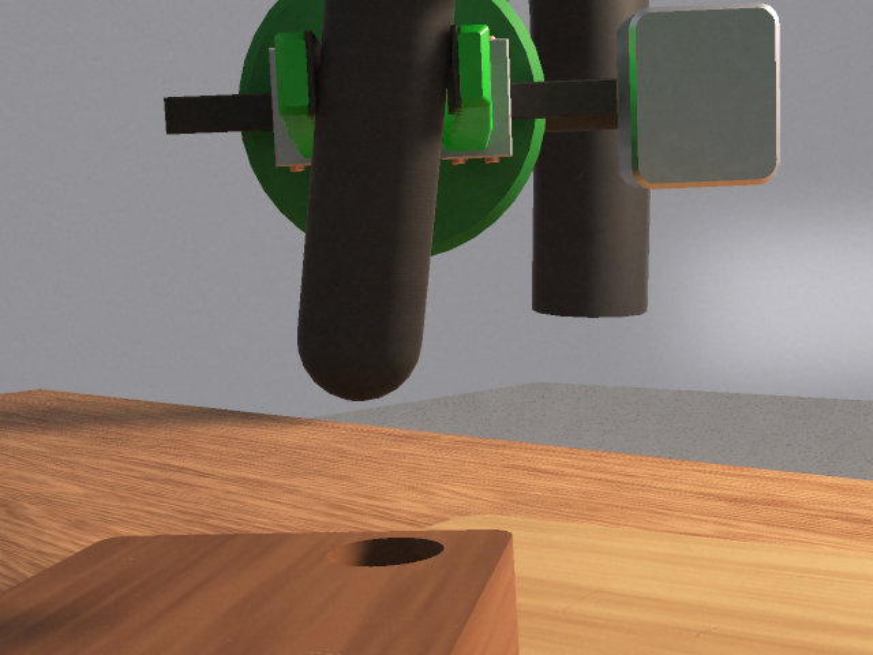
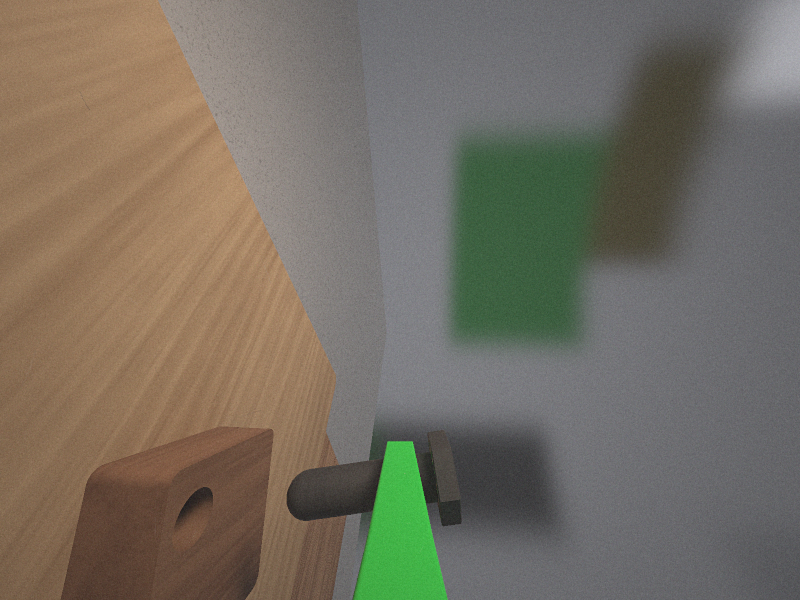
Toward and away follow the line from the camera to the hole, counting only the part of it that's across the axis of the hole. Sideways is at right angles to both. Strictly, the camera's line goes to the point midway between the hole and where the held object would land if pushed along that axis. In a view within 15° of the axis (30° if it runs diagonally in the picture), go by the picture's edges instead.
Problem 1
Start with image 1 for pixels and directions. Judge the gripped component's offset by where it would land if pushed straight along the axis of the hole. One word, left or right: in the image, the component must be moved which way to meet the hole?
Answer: right
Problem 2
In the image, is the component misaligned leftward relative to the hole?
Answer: Yes
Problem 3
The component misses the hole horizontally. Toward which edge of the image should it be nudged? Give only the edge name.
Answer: right
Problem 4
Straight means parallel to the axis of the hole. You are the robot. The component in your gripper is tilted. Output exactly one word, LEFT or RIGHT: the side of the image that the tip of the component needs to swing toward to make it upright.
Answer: RIGHT
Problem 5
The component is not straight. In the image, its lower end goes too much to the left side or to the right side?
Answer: left
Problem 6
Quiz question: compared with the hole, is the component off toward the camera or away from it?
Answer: Toward it
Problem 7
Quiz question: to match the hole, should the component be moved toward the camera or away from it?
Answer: Away from it
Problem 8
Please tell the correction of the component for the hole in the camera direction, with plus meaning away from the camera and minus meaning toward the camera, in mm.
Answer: +19.4 mm
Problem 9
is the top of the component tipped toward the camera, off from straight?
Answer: yes
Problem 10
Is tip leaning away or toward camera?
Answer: away
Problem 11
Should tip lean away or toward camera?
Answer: toward
